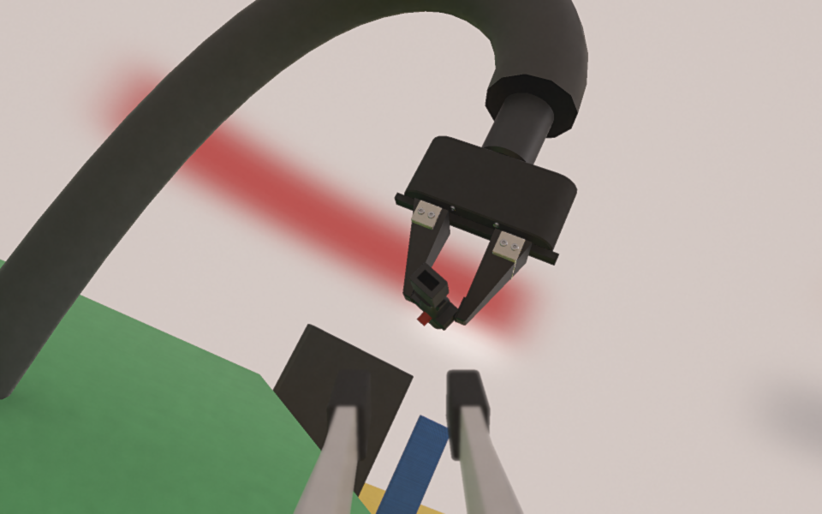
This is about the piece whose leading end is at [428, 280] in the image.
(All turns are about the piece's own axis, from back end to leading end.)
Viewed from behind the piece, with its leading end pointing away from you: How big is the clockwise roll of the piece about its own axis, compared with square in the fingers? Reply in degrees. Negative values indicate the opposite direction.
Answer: -19

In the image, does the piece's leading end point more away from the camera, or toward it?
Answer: Toward

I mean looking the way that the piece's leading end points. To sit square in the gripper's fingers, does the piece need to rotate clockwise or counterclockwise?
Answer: Clockwise
